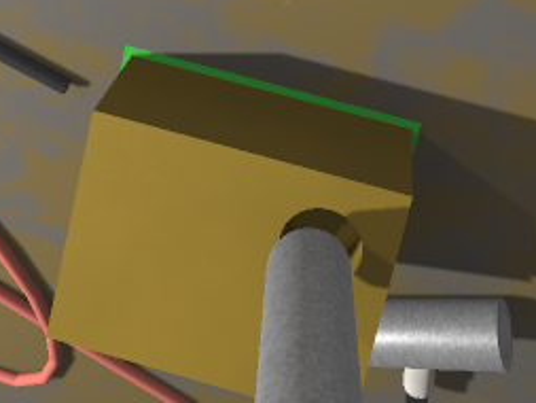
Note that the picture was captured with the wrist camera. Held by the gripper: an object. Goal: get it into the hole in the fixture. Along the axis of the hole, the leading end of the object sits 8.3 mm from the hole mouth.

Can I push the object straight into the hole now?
Not yet. Swing the object's rear end 5° left and 8° away from the camera, pivoting on its tip. Move the object 2.0 mm right and 0.8 mm towards the camera. Then push it straight in.
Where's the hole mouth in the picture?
(320, 247)
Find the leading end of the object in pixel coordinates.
(308, 270)
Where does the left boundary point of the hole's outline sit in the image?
(279, 240)
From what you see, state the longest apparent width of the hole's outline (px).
85
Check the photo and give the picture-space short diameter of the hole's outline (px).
77
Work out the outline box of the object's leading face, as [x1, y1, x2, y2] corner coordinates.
[267, 228, 350, 312]
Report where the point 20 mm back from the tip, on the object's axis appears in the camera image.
(308, 318)
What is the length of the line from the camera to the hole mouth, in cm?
26.1 cm
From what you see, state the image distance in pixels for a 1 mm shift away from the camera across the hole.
3.7
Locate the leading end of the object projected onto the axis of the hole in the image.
(317, 268)
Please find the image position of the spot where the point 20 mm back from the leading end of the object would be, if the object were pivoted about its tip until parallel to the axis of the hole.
(300, 328)
